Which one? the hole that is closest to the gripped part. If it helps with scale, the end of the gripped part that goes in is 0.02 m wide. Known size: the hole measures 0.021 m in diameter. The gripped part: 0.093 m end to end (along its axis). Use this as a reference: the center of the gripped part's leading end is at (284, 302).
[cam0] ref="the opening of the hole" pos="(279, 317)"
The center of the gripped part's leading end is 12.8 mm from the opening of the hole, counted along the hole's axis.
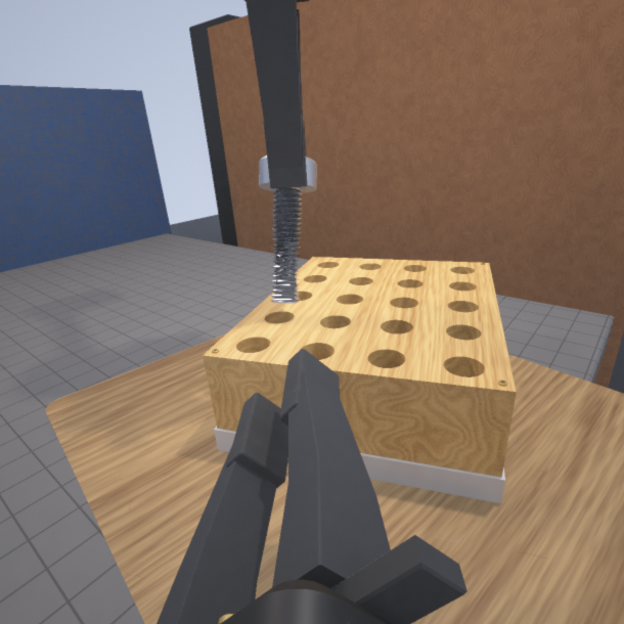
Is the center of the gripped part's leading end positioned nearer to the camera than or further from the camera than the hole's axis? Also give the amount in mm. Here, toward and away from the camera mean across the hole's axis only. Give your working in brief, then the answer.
Tip at (284, 302), hole at (279, 317)
Gap along the axis ≈ 12.8 mm
Pushed straight in, it lands at (286, 319)
Its miss has a component of 2.6 px nearer to the camera
Scale that way ≈ 0.58 px/mm
Offset = 2.6 / 0.58 = 4.5 mm
So: nearer, 4.5 mm
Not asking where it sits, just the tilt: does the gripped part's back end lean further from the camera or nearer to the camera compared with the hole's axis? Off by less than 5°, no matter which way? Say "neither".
further
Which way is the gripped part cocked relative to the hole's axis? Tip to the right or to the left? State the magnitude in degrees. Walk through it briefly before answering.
Tip at (284, 302)
50 mm back along its center line: (286, 227)
If it were straight, that would be at (277, 229)
The difference has a component of 9.7 px to the right
At about 1.54 px/mm, that's 9.7 / 1.54 = 6.3 mm
Its back end leans asin(6.3 / 50) = 7° that way, so its tip points to the left
So: left, 7°
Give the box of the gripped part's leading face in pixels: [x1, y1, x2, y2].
[271, 300, 298, 303]
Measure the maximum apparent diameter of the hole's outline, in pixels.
30 px
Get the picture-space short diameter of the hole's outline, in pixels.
12 px
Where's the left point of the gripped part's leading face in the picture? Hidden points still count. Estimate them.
(271, 301)
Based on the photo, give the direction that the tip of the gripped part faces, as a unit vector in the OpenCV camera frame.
[-0.04, 0.99, 0.12]
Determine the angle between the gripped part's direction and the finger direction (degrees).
18°
